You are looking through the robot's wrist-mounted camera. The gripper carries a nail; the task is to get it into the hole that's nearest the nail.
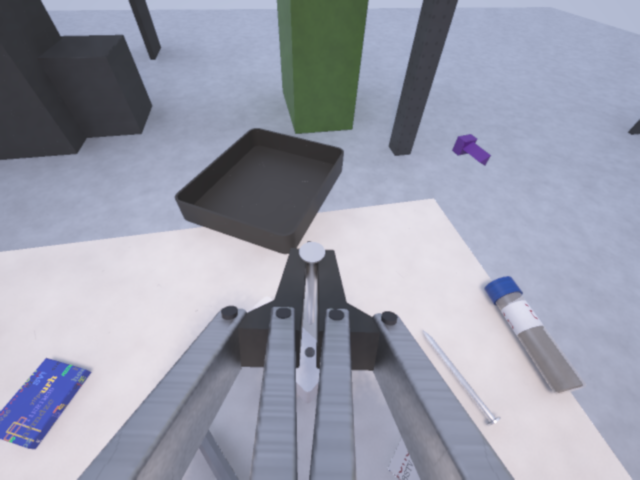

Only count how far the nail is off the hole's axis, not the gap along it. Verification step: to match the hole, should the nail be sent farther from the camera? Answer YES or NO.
NO
